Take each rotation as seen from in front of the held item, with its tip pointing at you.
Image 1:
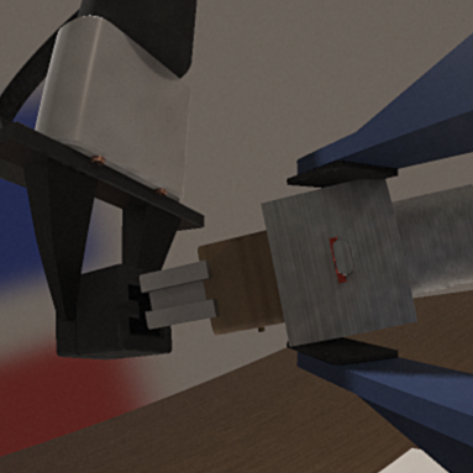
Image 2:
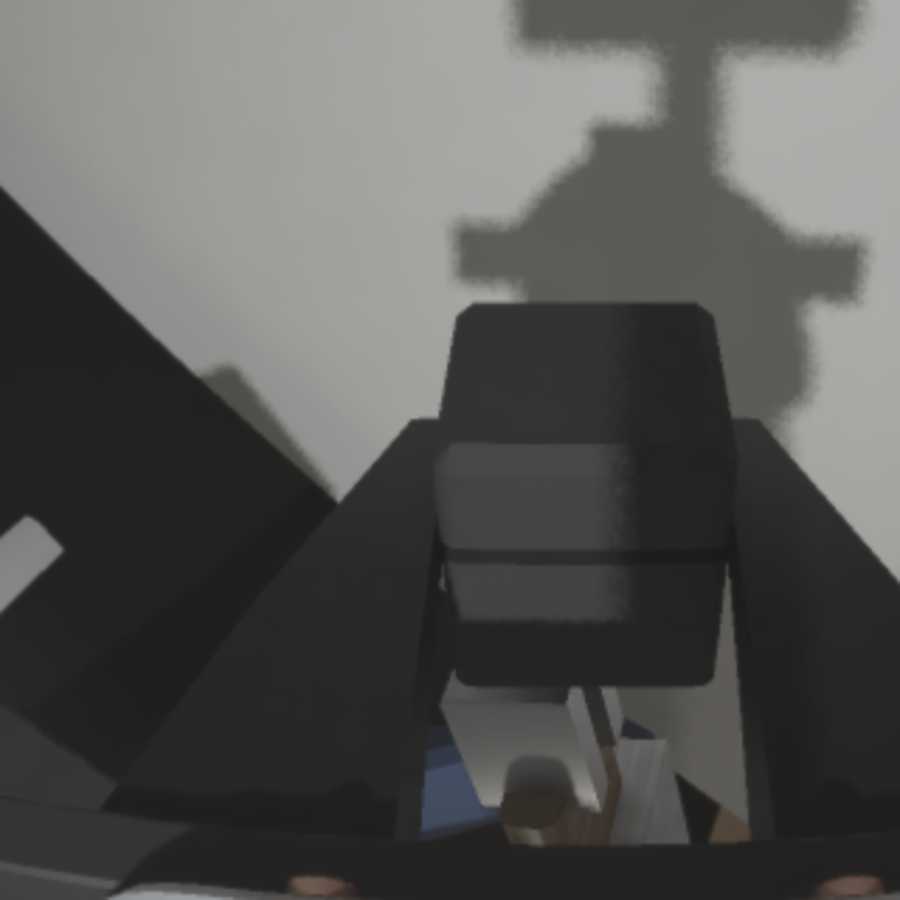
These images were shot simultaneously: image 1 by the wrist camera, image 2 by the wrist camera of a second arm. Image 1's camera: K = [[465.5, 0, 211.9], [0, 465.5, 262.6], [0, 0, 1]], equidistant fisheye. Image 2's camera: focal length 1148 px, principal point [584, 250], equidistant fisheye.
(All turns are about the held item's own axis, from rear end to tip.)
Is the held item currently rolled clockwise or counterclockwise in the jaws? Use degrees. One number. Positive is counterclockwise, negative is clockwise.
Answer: 3

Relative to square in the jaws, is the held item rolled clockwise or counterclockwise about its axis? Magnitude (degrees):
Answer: 3 deg counterclockwise
